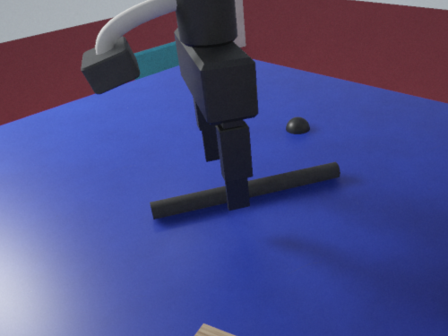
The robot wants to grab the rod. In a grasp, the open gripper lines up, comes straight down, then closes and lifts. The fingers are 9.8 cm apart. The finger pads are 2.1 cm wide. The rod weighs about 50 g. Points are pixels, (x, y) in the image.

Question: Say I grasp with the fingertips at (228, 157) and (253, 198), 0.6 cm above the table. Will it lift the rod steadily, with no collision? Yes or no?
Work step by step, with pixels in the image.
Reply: Way in: clear.
The fingers overlap it by 1.3 cm from their tips.
Width at the pads: 1.7 cm
Once gripped, the pads press on it head-on.
Weight: about 50 g
Center of mass: (249, 189), 0.0 cm horizontally from the middle of where it's gripped
The pads can hold that.
Answer: Yes
